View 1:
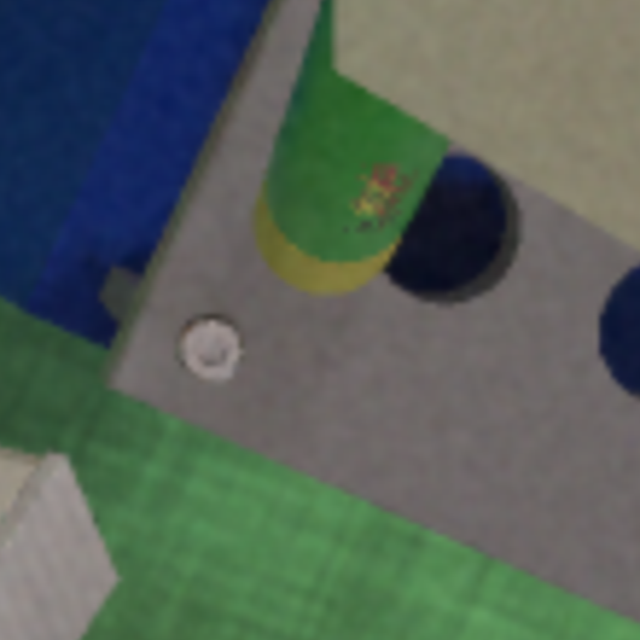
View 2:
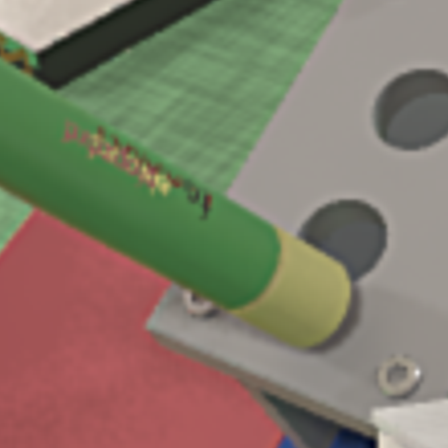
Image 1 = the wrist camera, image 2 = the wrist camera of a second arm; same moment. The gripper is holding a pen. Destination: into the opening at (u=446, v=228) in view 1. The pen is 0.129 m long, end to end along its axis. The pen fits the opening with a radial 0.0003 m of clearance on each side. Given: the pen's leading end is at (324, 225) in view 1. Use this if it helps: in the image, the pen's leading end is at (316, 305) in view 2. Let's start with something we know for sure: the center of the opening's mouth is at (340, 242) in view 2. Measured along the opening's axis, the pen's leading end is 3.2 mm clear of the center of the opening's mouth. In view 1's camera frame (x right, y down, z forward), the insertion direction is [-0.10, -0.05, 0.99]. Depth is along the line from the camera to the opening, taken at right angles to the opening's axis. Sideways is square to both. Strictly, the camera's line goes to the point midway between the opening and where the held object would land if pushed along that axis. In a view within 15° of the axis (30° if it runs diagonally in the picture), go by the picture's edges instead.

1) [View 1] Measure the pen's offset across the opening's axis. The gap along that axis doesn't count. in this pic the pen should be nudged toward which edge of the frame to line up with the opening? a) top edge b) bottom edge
b
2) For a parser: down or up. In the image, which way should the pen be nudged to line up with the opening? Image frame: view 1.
down
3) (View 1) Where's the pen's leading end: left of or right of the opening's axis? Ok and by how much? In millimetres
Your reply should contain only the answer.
9.3 mm left
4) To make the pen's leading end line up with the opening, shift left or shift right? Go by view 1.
right
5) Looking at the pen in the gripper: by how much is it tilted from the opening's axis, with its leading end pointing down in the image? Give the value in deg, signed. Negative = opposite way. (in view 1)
17.6
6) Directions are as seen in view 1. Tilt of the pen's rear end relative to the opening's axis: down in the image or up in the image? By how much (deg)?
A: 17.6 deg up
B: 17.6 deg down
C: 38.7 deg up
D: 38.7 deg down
A
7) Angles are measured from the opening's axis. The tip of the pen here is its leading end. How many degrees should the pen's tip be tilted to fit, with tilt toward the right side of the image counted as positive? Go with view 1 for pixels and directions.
-4.1°
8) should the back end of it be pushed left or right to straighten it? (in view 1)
right
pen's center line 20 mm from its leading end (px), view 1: (349, 166)
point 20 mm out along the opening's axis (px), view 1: (503, 263)
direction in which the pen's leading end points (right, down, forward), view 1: [-0.02, 0.26, 0.97]
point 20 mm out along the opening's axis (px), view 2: (279, 150)
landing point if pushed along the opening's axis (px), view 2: (326, 318)
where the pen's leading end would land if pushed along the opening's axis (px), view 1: (317, 220)
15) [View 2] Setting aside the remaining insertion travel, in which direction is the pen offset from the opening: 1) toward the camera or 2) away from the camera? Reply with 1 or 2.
1
